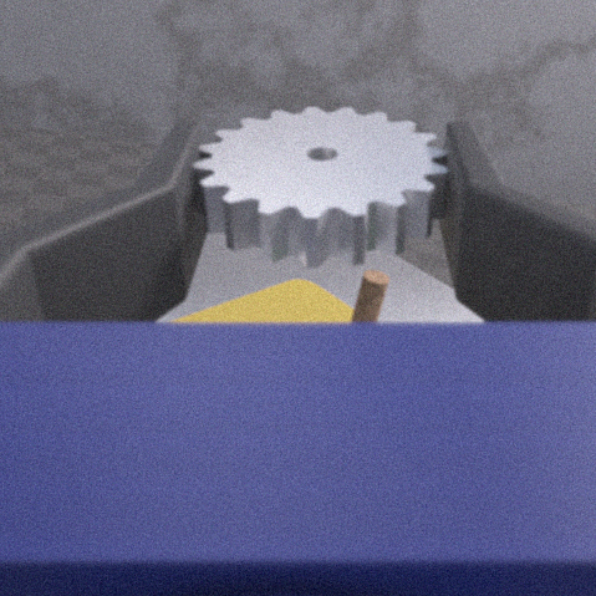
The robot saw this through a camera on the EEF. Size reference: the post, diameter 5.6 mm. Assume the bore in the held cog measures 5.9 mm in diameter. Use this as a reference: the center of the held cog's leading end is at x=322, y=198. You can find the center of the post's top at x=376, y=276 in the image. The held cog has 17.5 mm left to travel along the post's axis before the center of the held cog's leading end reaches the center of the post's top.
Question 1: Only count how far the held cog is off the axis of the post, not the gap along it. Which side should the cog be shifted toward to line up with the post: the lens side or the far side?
the far side
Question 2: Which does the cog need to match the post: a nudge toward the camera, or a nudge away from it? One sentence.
It needs a nudge away from the camera.
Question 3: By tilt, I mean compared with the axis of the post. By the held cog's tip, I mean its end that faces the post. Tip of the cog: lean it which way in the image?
Left
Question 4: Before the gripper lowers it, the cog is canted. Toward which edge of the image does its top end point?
Left
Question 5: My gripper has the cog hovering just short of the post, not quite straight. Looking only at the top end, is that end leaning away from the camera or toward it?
Toward the camera.
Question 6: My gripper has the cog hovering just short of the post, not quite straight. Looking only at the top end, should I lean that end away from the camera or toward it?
Away from the camera.
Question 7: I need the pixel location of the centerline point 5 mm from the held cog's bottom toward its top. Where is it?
x=322, y=175
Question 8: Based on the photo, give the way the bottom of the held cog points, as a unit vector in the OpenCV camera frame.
[0.00, 0.89, 0.45]
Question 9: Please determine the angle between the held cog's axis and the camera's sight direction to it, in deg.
61°
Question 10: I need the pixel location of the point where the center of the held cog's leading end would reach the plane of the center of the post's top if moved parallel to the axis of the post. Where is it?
x=303, y=278
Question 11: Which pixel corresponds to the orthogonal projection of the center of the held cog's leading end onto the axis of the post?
x=397, y=201
